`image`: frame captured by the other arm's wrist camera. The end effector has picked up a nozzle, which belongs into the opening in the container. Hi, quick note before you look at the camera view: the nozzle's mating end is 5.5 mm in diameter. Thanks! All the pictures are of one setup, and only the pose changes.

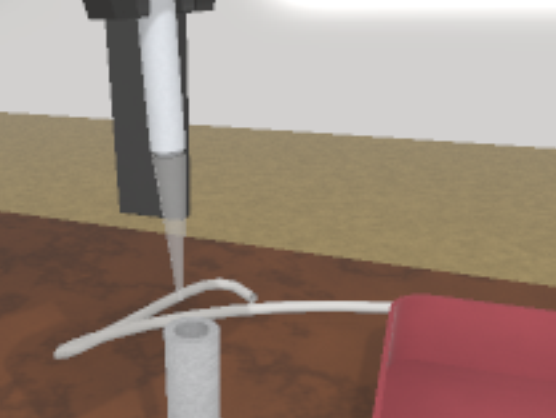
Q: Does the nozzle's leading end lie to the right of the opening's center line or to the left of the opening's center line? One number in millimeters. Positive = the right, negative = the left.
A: -1.9

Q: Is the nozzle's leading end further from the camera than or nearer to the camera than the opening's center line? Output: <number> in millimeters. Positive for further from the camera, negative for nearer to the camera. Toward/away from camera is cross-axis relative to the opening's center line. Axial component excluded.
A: +1.3
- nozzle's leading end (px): (180, 300)

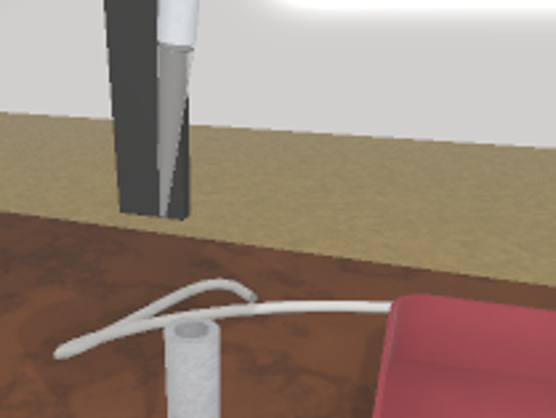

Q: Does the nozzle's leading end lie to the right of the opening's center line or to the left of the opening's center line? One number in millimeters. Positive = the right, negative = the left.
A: -4.6

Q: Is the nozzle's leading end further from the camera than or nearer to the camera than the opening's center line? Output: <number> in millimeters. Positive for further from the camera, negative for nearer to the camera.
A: -0.5
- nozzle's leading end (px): (162, 215)

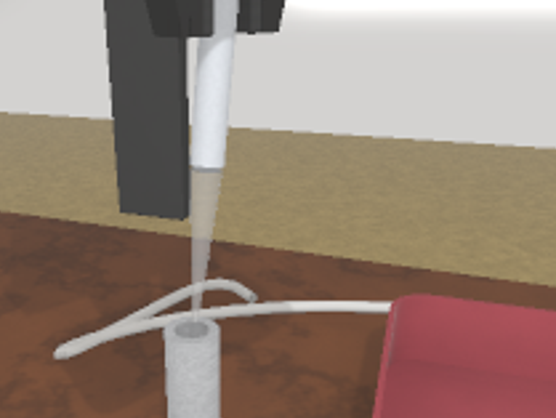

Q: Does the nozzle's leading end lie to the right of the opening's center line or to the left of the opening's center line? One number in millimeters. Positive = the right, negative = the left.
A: +0.6

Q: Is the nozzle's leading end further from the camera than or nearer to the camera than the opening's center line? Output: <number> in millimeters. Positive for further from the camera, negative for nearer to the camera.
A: -2.3
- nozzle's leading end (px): (194, 321)

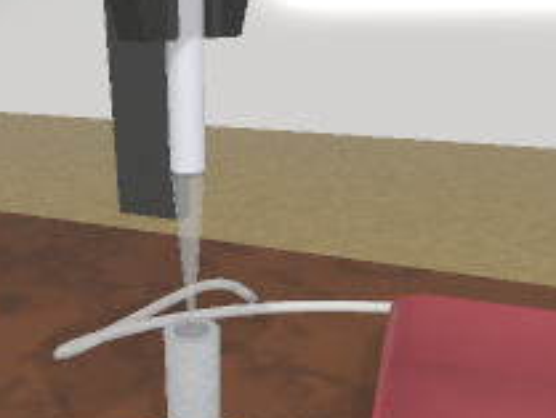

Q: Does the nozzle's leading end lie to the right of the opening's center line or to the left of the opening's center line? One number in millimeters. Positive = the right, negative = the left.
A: 0.0

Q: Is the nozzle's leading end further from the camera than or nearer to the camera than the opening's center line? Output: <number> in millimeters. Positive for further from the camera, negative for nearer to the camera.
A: 0.0
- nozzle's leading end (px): (191, 319)
